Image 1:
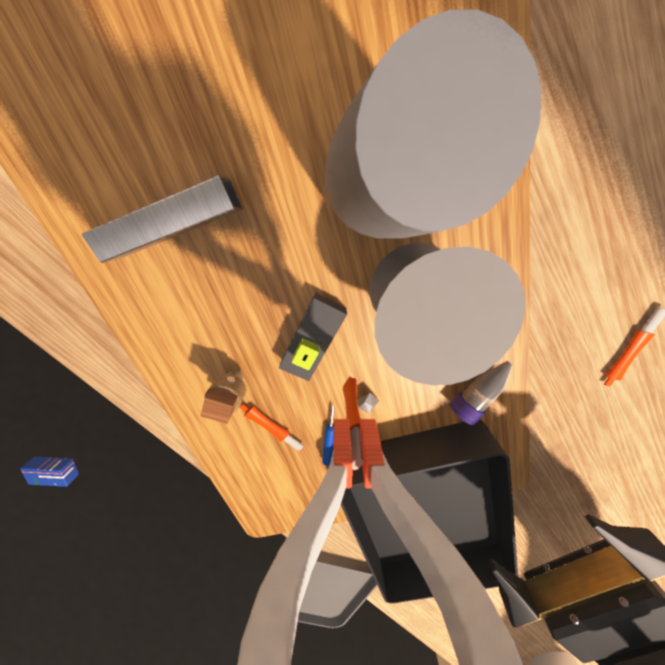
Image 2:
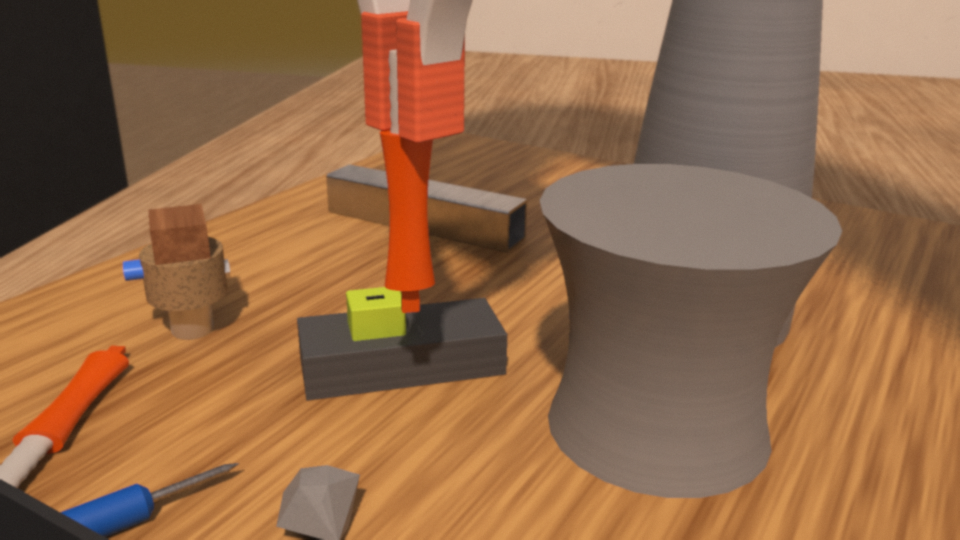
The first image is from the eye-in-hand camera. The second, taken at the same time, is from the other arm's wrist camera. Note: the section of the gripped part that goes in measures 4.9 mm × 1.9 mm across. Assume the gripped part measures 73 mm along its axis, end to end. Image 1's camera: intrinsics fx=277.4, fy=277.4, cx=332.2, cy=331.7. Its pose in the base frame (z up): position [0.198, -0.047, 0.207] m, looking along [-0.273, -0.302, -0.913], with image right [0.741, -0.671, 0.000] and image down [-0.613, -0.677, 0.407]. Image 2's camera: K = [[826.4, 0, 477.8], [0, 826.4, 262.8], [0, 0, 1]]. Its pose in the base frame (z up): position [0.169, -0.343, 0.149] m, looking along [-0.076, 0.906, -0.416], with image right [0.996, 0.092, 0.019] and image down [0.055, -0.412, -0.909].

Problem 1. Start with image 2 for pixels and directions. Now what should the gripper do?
Move the gripped part 10.4 mm left and 32.1 mm to the far side. Then push it straight in.
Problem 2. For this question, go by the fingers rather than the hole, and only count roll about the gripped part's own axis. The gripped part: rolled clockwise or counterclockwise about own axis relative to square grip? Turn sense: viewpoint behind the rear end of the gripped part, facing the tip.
clockwise
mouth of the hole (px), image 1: (305, 357)
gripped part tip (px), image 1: (348, 378)
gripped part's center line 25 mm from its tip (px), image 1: (351, 401)
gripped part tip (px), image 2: (410, 310)
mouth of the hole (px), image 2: (375, 297)
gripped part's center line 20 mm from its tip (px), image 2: (409, 246)
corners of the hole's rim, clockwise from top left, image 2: (366, 296), (383, 294), (384, 298), (367, 300)
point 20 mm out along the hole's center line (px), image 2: (373, 240)
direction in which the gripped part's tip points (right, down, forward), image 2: [-0.02, 0.91, 0.42]
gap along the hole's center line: 11.7 mm
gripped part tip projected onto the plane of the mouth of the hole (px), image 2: (410, 346)
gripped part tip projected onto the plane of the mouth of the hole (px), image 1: (348, 370)
